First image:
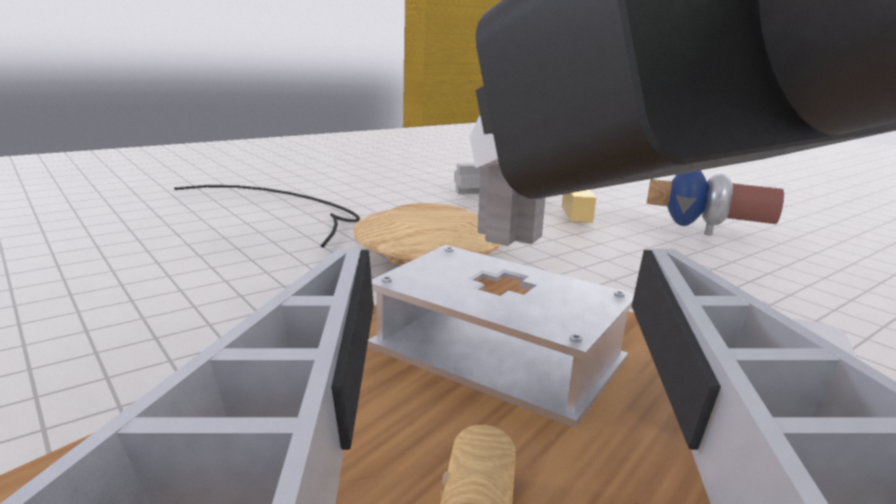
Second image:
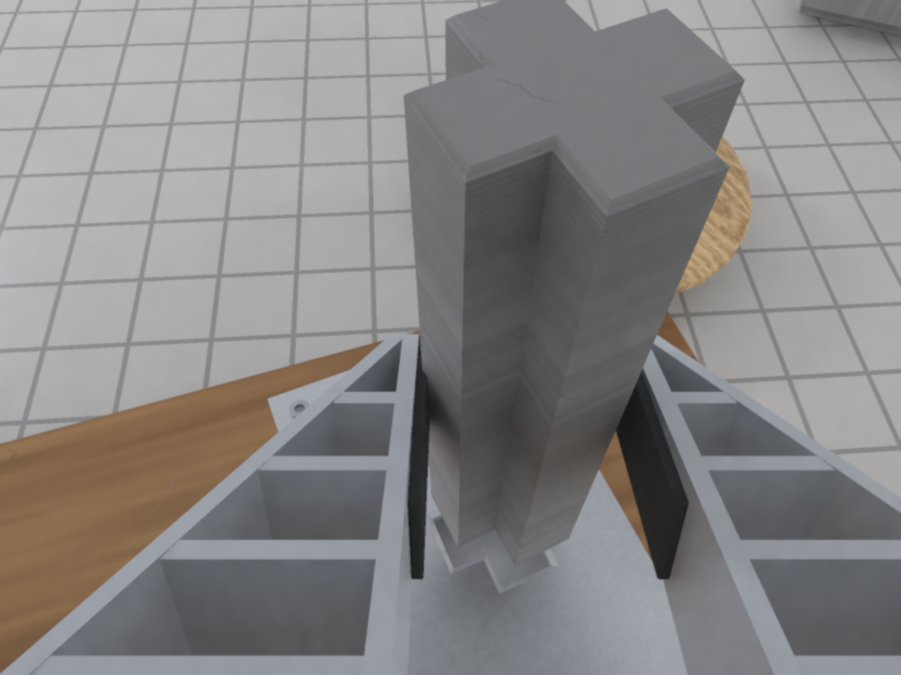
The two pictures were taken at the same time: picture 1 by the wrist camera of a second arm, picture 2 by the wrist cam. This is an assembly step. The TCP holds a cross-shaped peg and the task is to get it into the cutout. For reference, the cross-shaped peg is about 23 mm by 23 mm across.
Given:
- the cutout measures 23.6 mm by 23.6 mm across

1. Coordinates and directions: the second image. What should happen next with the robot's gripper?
Turn the cross-shaped peg 3° clockwise, as seen from its back end. Shift the cross-shaped peg 2.9 mm away from the viewer. Then guide it straight in.

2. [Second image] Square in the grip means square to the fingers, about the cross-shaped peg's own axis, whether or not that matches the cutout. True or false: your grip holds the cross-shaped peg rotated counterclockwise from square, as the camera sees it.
True

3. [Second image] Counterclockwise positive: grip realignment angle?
-27°
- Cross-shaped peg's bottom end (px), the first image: [509, 235]
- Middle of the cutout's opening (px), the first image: [502, 281]
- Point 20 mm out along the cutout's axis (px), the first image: [505, 234]
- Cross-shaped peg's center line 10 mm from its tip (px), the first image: [511, 211]
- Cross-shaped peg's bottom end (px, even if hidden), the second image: [506, 491]
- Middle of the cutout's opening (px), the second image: [499, 517]
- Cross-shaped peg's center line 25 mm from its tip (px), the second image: [517, 425]
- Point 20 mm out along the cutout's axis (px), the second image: [508, 476]
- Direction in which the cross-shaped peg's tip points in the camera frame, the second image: [0.00, 0.54, 0.84]
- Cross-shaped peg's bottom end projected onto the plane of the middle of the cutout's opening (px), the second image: [497, 532]
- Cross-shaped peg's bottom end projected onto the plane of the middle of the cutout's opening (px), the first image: [505, 284]
